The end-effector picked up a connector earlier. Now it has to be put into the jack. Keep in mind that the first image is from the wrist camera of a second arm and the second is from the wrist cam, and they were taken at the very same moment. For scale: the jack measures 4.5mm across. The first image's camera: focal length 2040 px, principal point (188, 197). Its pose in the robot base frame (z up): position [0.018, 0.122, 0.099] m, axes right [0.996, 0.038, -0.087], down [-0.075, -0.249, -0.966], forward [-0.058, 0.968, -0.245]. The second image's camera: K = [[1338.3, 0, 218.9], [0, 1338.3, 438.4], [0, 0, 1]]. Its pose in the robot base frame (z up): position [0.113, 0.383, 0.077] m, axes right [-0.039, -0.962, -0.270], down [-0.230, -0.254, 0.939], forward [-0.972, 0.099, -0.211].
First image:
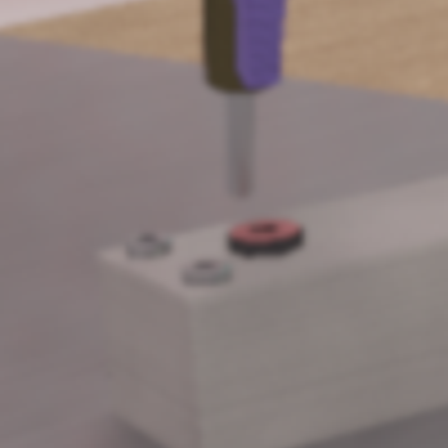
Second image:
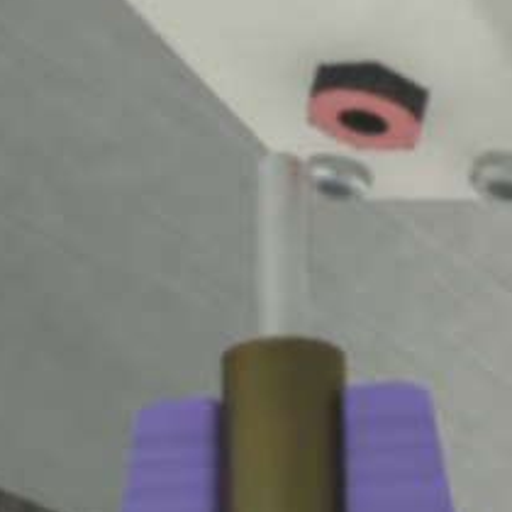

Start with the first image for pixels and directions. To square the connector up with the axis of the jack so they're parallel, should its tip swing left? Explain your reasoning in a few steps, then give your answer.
Tip at (241, 194)
10 mm back along its center line: (240, 130)
If it were straight, that would be at (235, 123)
The difference has a component of 5.1 px right
At about 7.36 px/mm, that's 5.1 / 7.36 = 0.7 mm
Its back end leans asin(0.7 / 10) = 4° that way, so its tip points left
Answer: no
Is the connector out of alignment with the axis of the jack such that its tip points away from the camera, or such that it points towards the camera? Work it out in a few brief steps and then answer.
If it were straight, the connector would be seen about 76° from end-on
It's seen about 60° from end-on
Its back end leans 76 - 60 = 16° towards the camera, so its tip points away from the camera
Answer: away
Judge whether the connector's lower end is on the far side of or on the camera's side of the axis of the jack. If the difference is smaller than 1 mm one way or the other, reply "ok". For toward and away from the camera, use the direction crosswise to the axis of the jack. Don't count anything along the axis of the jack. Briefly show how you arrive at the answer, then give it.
The first image: tip at (241, 194), jack at (264, 229)
The second image: tip at (280, 159), jack at (363, 121)
Let g be the gap along the axis, d the offset away from the first image's camera, and s the offset to the right in the first image
s ≈ -2.8 mm
In the first image it looks 5.1 mm out along the axis: 0.96 g + 0.26 d = 5.1
In the second image it looks -5.8 mm across the axis (right is positive): -1.0 d - 0.09 s = -5.8
Solving: g = 3.7 mm, d = 6.1 mm
Answer: far side
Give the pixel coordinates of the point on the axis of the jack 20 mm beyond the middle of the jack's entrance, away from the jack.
(252, 84)
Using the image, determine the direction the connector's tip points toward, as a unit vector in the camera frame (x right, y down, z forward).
[0.02, 0.86, 0.50]
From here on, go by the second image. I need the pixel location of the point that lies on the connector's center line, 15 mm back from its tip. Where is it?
(282, 325)
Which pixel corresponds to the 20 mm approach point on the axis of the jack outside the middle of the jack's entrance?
(300, 347)
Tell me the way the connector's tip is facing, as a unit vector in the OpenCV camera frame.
[0.00, -0.95, 0.30]
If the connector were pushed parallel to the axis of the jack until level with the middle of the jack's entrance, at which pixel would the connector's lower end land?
(291, 121)
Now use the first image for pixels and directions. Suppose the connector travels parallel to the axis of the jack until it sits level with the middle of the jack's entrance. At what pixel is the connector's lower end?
(243, 219)
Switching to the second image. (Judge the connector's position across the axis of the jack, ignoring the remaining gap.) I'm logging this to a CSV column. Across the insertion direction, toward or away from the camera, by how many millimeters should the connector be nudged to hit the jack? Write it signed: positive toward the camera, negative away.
3.5
